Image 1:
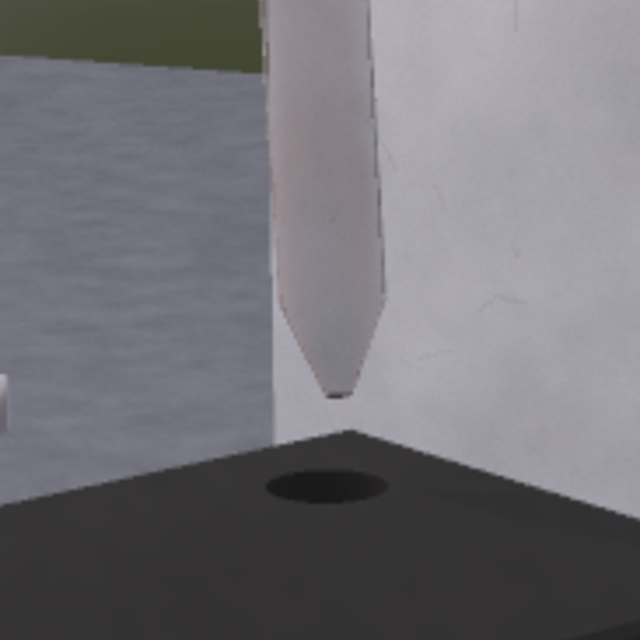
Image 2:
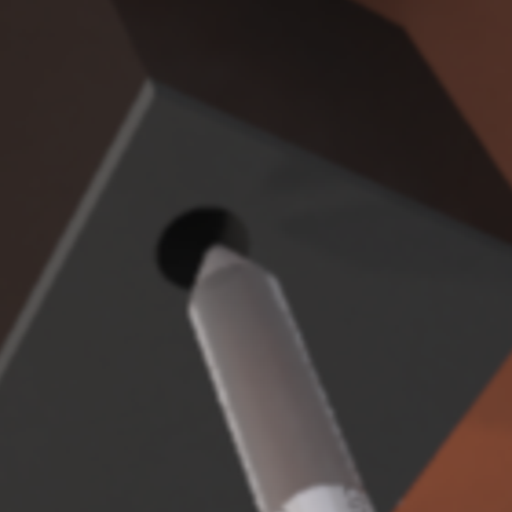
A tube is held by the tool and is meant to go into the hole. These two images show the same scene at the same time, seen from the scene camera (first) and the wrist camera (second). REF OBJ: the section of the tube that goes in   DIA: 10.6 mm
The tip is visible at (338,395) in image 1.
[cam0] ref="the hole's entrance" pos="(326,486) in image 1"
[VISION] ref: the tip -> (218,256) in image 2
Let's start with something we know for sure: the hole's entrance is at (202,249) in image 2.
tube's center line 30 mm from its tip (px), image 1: (320,94)
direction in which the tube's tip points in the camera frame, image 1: [0.07, 0.99, 0.16]
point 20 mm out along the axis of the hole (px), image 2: (249,347)
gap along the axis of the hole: 8.1 mm
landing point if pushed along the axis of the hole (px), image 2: (199,218)
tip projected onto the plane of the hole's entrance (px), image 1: (339,474)
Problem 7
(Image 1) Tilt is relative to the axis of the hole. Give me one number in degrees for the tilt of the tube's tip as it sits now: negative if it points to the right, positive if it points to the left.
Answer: -3°
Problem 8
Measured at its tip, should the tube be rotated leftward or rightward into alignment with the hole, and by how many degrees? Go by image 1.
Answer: Leftward, 3°
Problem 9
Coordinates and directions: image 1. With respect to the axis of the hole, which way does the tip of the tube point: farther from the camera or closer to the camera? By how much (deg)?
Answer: closer, 2°
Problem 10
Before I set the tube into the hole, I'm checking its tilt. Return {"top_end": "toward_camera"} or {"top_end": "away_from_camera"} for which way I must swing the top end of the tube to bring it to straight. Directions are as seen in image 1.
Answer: {"top_end": "toward_camera"}
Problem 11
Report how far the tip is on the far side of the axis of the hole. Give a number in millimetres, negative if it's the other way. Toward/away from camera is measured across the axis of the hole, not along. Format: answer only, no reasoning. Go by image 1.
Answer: 4.2
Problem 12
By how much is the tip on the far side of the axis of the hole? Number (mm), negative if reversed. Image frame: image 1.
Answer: 4.2
